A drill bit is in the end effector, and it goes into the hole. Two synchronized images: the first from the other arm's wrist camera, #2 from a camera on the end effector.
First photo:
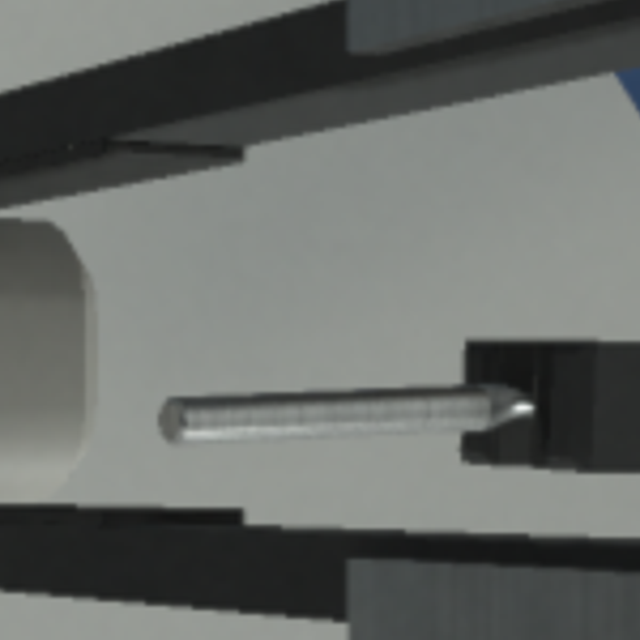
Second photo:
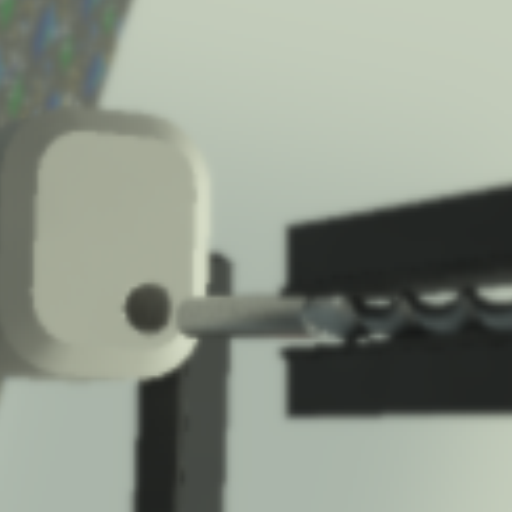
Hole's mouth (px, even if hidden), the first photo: [69, 407]
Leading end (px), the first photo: [168, 421]
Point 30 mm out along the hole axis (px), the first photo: [418, 411]
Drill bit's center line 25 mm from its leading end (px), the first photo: [465, 408]
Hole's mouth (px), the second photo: [148, 308]
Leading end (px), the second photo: [193, 317]
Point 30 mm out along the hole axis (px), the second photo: [306, 287]
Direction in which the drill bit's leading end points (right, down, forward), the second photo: [-0.33, -0.04, 0.94]
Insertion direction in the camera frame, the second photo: [-0.37, 0.00, 0.93]
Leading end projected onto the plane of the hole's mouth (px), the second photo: [157, 321]
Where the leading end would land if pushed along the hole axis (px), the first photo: [77, 421]
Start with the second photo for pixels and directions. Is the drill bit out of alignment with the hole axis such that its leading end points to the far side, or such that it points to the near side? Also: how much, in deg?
Far side, 3 deg
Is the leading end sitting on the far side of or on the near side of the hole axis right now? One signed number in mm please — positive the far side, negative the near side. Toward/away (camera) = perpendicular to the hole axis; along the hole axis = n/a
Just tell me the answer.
0.8
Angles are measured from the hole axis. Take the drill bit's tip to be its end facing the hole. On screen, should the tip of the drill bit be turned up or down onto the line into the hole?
down
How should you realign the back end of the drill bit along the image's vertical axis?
Tilt it up
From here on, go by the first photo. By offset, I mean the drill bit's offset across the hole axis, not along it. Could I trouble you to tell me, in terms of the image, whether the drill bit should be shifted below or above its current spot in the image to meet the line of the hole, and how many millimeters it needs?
Above, 0.9 mm
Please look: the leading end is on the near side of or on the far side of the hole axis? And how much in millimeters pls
Near side, 1.1 mm
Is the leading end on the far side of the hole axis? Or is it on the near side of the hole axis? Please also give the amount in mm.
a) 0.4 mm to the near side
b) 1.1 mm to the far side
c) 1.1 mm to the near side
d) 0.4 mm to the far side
c
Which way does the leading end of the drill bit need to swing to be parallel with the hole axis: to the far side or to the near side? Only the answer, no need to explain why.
Near side
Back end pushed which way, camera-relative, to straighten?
Away from the camera.
